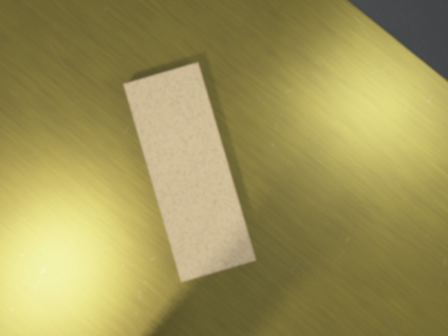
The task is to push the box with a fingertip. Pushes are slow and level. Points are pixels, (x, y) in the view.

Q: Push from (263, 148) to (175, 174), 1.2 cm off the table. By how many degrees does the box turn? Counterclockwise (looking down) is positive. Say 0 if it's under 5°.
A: 0
